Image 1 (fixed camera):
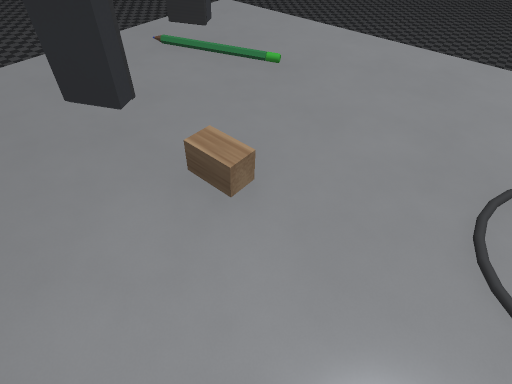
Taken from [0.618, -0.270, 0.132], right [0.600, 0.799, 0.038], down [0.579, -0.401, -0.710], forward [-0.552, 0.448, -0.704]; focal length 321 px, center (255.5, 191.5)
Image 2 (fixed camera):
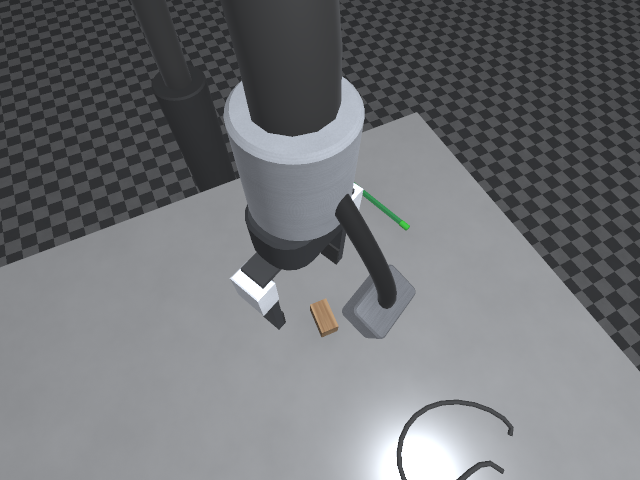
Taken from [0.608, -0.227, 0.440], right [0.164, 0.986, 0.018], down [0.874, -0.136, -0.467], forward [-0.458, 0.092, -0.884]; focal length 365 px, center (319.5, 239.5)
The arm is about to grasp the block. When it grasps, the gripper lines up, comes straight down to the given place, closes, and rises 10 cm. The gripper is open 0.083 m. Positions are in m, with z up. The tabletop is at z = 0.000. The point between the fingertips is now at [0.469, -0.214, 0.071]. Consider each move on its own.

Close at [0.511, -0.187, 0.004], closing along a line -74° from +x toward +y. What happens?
It's held firmly, and lifts cleanly.

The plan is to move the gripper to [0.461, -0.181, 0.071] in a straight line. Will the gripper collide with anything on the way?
No.

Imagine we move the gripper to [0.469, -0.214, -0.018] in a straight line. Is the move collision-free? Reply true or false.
false

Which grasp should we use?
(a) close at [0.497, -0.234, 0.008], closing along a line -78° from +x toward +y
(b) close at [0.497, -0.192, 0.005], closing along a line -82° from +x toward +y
(b)

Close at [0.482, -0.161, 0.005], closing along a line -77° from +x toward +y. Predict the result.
A finger hits the block on the way in.

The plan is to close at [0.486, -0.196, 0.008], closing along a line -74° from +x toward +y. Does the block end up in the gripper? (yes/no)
yes

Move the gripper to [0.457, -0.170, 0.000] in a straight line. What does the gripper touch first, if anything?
The block

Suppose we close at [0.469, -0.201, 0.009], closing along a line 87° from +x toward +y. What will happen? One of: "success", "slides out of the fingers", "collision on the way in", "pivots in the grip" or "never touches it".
success

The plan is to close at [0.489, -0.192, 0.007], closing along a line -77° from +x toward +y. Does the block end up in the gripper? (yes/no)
yes

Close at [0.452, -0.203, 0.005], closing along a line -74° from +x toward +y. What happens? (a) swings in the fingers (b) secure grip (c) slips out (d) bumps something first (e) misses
e
